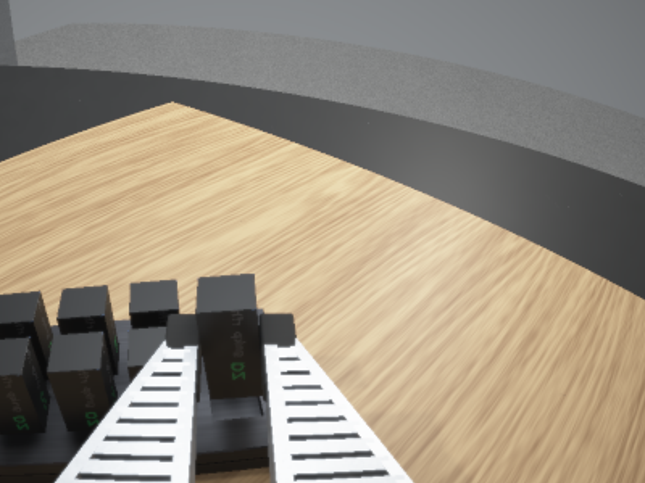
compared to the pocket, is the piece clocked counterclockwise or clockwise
clockwise
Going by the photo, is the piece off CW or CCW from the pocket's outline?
It's off 7° CW.
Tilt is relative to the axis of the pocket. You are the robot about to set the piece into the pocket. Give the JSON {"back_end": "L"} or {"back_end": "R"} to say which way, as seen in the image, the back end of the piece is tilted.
{"back_end": "L"}
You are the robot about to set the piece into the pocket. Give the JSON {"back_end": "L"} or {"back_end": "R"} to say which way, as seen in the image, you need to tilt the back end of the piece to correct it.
{"back_end": "R"}
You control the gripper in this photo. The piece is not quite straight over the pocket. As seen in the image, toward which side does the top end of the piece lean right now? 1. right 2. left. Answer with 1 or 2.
2
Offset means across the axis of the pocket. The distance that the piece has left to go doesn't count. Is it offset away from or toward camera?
Toward
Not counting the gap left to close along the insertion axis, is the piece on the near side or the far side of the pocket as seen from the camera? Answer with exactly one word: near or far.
near
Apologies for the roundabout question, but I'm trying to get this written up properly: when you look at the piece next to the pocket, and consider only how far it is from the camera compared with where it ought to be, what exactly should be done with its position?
Move it farther from the camera
